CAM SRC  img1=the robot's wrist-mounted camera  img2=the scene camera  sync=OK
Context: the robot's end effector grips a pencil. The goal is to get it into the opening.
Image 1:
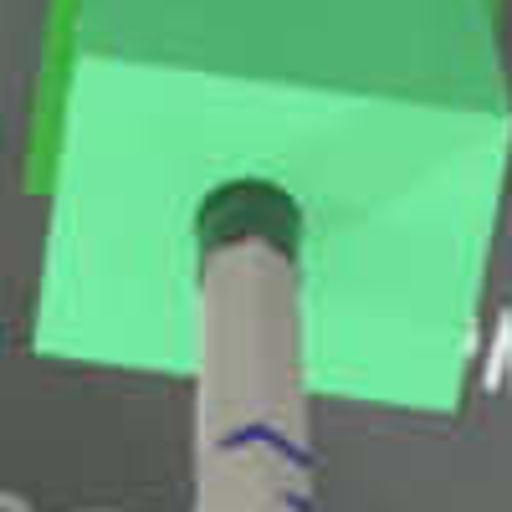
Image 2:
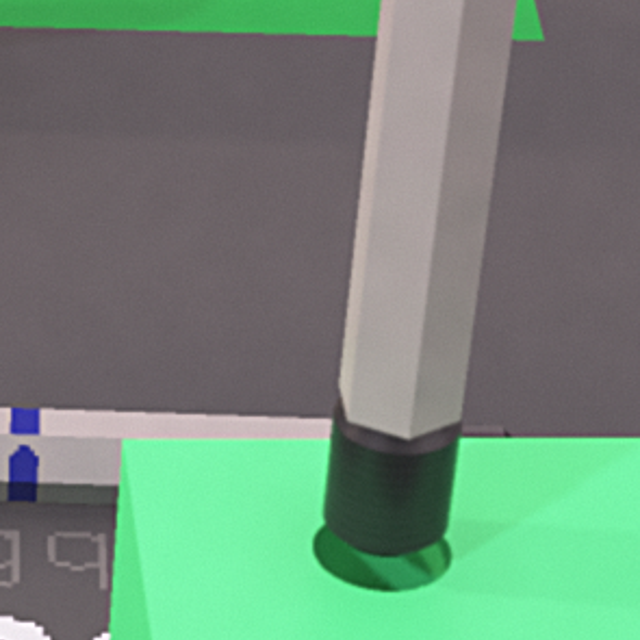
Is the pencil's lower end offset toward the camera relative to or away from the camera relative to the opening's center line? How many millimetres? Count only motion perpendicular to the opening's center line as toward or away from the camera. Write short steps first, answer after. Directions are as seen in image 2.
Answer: Image 2: leading end at x=383, y=530, opening at x=382, y=550
Image 1: leading end at x=248, y=234, opening at x=248, y=228
Let g be the gap along the axis, d the offset away from image 2's camera, and s the offset to the right in image 2
s ≈ 0.0 mm
In image 2 it looks 1.1 mm out along the axis: 0.81 g + 0.58 d = 1.1
In image 1 it looks 0.4 mm out along the axis: 0.39 g - 0.85 d + 0.34 s = 0.4
Solving: g = 1.3 mm, d = 0.1 mm
=> away, 0.1 mm

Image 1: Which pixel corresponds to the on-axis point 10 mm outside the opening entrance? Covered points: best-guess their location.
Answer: x=249, y=287

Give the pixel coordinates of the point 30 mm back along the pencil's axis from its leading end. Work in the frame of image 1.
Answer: x=251, y=429

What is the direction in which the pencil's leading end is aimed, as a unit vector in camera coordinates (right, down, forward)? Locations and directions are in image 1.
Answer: [0.00, -0.38, 0.93]

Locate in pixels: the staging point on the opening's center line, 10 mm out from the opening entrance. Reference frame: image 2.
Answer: x=400, y=401

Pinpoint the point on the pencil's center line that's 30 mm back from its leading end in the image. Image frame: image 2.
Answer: x=442, y=52

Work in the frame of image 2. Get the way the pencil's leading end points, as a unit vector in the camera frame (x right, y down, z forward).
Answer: [-0.01, 0.79, 0.61]

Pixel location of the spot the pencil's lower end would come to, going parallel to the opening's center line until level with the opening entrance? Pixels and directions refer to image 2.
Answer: x=381, y=549

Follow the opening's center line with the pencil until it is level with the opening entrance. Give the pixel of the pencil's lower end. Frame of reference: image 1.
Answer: x=248, y=227
